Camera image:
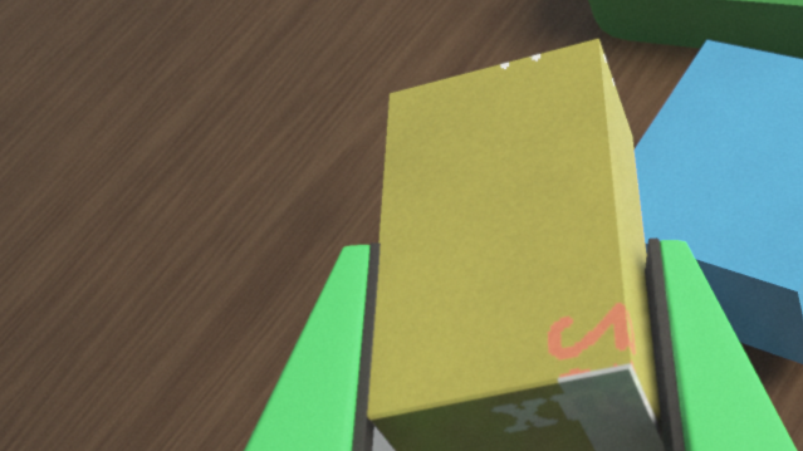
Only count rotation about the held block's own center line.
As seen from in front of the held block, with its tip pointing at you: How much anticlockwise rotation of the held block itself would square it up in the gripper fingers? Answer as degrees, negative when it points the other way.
18

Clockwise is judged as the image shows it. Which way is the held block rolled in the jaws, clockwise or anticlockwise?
Anticlockwise

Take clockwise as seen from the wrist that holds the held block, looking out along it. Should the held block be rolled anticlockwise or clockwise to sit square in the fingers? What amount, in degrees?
18° clockwise

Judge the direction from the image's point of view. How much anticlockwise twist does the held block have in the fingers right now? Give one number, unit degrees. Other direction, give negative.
18
